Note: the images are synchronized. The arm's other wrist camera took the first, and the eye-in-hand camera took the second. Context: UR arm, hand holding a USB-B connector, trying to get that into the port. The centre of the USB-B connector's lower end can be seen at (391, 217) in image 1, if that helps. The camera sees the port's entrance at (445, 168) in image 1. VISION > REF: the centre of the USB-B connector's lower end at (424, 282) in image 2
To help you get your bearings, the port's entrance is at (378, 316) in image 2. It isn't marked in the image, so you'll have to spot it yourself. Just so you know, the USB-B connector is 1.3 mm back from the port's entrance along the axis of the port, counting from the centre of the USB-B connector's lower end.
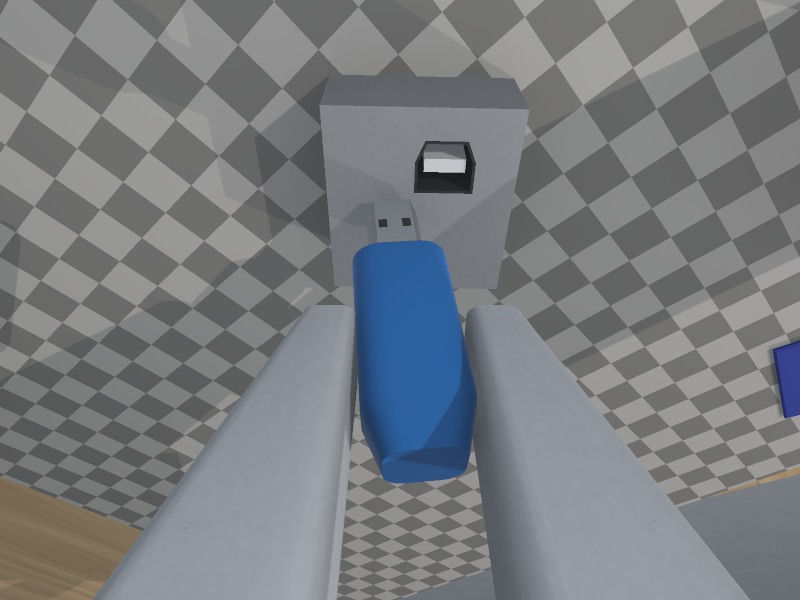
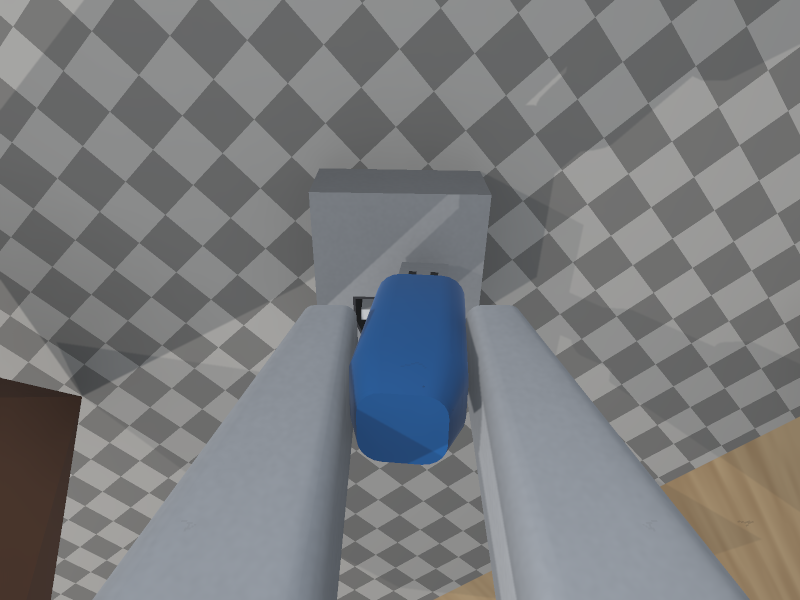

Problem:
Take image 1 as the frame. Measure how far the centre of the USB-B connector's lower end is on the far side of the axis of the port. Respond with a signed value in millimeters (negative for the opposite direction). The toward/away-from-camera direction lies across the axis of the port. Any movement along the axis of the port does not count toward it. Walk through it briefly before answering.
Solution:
Image 1: leading end at (391, 217), port at (445, 168)
Image 2: leading end at (424, 282), port at (378, 316)
Let g be the gap along the axis, d the offset away from image 1's camera, and s the offset to the right in image 1
s ≈ -8.7 mm
In image 1 it looks 6.3 mm out along the axis: 0.45 g + 0.89 d + 0.11 s = 6.3
In image 2 it looks -6.5 mm out along the axis: 0.54 g - 0.84 d + 0.11 s = -6.5
Solving: g = 1.4 mm, d = 7.5 mm
Final answer: 7.5
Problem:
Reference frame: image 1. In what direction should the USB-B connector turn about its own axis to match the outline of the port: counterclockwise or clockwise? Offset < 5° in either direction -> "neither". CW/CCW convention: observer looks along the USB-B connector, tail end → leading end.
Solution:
neither
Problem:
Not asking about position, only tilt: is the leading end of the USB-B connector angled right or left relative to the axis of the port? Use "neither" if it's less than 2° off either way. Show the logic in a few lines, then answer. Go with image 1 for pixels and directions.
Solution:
Leading end at (391, 217)
30 mm back along its center line: (412, 373)
If it were straight, that would be at (386, 354)
The difference has a component of 24.2 px right
At about 8.36 px/mm, that's 24.2 / 8.36 = 2.9 mm
Its tail end leans asin(2.9 / 30) = 6° that way, so its leading end points left
Final answer: left
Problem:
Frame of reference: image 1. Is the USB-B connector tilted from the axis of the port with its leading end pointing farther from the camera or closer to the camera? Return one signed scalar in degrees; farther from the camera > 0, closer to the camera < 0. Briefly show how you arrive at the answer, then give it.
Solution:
Leading end at (391, 217)
30 mm back along its center line: (412, 373)
If it were straight, that would be at (386, 354)
The difference has a component of 23.4 px farther from the camera
At about 5.66 px/mm, that's 23.4 / 5.66 = 4.1 mm
Its tail end leans asin(4.1 / 30) = 8° that way, so its leading end points closer to the camera
Final answer: -8
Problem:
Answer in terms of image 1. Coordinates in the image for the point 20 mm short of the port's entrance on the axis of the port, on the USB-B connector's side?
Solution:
(454, 242)
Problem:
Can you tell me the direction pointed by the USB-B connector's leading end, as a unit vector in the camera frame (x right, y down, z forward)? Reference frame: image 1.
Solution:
[-0.10, -0.74, 0.66]
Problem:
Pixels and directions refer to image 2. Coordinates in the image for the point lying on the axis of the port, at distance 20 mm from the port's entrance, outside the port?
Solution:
(374, 387)
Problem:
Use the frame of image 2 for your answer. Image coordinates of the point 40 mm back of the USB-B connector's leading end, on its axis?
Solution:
(403, 419)
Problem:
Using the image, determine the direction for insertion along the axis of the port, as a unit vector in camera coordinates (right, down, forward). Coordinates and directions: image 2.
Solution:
[-0.01, -0.51, 0.86]
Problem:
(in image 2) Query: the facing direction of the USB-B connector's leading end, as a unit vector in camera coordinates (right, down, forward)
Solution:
[0.10, -0.39, 0.92]
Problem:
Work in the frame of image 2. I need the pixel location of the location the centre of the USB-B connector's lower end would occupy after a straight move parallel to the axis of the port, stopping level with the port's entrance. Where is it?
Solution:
(424, 278)
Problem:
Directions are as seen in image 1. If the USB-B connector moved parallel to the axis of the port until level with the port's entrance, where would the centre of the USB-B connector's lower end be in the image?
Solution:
(391, 213)
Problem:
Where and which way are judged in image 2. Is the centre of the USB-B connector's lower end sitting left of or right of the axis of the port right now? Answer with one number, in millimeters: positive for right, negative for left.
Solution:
8.4
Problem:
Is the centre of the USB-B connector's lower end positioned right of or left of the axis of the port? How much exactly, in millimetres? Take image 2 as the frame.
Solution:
right, 8.4 mm
